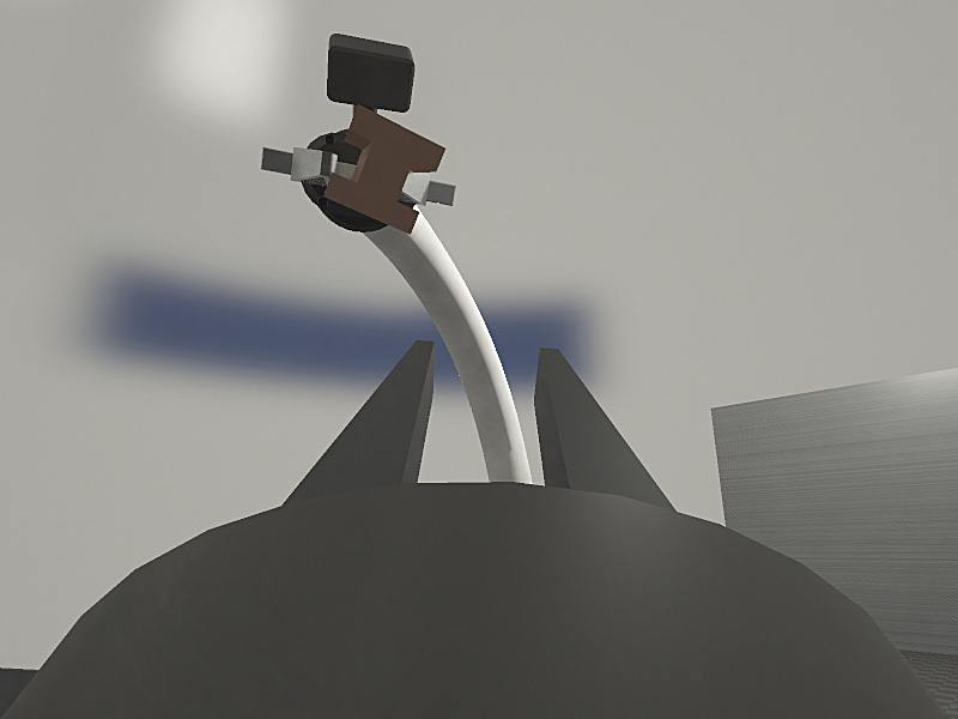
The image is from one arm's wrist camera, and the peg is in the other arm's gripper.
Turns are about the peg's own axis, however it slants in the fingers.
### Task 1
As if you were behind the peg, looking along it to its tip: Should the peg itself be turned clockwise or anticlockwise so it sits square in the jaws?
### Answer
Clockwise
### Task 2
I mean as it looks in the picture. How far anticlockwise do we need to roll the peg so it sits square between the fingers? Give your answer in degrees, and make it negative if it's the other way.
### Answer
13.7
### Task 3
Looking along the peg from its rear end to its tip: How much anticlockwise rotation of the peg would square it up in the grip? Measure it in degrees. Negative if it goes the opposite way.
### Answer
-13.7
